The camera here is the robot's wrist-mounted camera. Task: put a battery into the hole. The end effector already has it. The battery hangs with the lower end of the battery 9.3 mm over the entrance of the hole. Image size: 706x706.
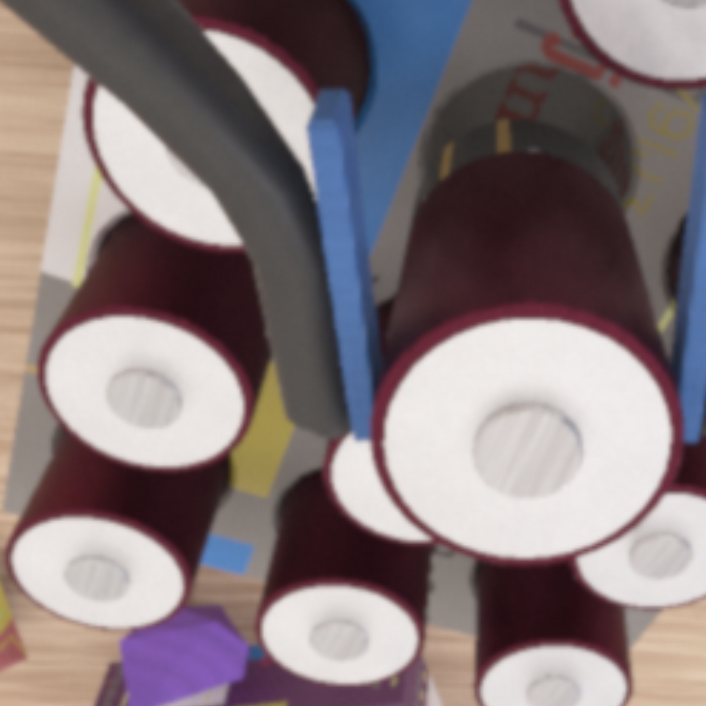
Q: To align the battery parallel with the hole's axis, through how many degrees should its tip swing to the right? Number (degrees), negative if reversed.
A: 0.8

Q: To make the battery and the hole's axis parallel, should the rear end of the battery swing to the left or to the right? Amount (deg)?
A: 0.8° left

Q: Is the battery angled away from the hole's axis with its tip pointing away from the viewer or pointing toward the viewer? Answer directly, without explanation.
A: Away

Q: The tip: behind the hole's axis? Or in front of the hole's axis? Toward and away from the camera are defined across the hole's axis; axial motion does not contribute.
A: Behind

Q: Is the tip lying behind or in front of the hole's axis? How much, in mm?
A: 2.5 mm behind
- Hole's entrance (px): (529, 170)
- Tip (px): (518, 222)
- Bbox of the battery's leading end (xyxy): [413, 118, 622, 316]
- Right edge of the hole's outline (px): (633, 168)
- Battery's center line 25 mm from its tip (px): (521, 312)
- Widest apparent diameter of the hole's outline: 209 px
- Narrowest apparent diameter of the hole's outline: 192 px
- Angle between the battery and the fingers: 80.7°
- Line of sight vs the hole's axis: 26.1°
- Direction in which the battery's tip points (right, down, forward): [-0.02, -0.52, 0.85]
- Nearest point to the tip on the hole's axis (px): (530, 204)
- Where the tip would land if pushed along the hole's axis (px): (517, 188)
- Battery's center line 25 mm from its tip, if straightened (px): (519, 339)
